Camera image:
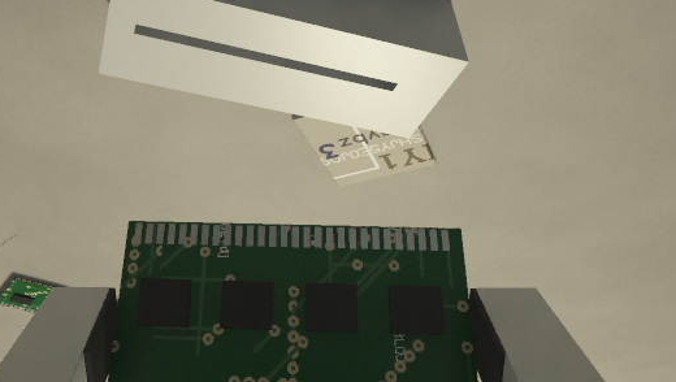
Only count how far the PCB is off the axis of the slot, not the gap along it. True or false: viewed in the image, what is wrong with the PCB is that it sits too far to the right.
True
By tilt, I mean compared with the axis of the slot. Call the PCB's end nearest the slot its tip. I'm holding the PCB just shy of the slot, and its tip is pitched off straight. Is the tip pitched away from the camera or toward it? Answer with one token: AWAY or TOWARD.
TOWARD
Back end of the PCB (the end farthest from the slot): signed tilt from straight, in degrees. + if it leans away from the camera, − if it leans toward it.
16°
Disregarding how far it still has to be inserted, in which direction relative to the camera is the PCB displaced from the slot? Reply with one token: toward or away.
away
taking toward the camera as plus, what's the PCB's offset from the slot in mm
-2.0 mm
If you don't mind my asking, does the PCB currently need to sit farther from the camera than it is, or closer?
closer
